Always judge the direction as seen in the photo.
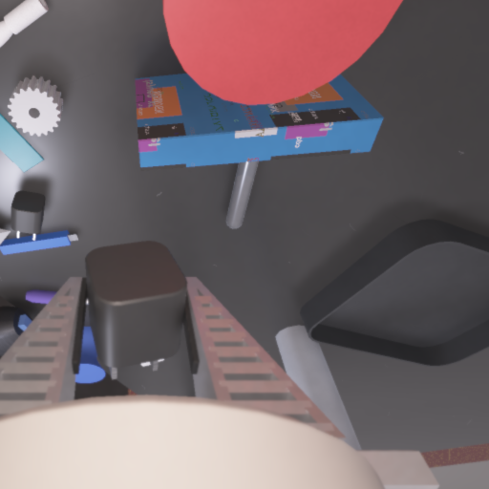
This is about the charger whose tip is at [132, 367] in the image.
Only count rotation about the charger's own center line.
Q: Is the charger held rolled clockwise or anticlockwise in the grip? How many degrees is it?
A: 14° anticlockwise
